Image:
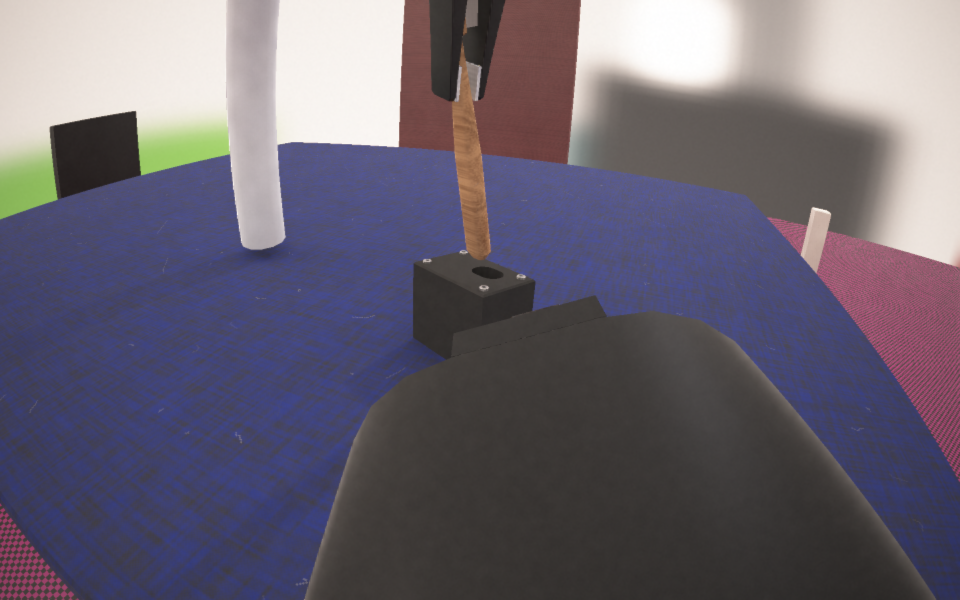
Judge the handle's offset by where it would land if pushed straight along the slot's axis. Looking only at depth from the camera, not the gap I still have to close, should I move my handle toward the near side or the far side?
Toward the far side.
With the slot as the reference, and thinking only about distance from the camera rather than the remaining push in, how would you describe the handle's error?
Closer to the camera than the target
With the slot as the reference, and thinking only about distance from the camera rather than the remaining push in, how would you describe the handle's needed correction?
Further from the camera
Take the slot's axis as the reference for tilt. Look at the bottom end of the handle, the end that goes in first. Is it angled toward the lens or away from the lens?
away
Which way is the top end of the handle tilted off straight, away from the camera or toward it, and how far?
Toward the camera, 13 degrees
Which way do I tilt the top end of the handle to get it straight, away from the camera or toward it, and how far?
Away from the camera, 13 degrees
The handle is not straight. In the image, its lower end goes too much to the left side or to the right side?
right
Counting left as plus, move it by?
-5 mm
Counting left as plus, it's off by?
5 mm
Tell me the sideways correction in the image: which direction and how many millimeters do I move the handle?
Right, 5 mm
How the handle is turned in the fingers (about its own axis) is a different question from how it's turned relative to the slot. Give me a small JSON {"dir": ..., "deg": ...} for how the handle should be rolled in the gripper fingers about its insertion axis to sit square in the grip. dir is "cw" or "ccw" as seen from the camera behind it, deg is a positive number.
{"dir": "cw", "deg": 13}
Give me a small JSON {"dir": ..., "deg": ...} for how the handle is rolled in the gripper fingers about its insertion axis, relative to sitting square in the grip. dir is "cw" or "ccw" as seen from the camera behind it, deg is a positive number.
{"dir": "ccw", "deg": 13}
